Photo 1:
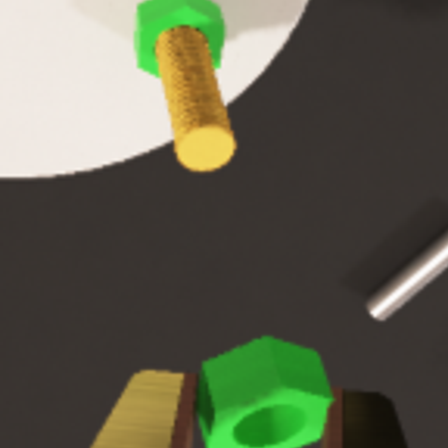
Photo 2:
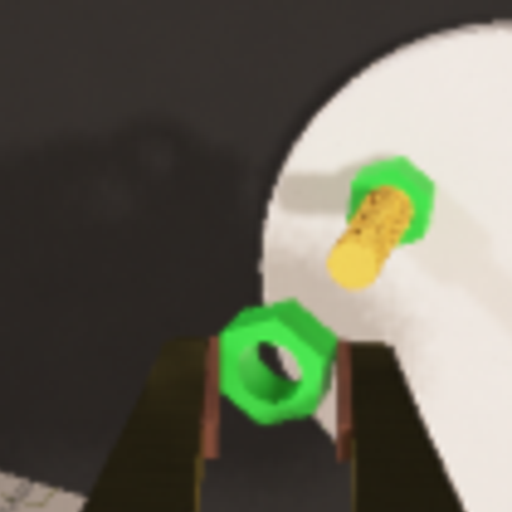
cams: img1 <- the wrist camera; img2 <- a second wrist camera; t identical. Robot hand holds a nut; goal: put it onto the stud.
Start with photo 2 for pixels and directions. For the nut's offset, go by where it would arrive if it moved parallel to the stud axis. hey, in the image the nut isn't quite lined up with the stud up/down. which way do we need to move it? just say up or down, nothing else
down
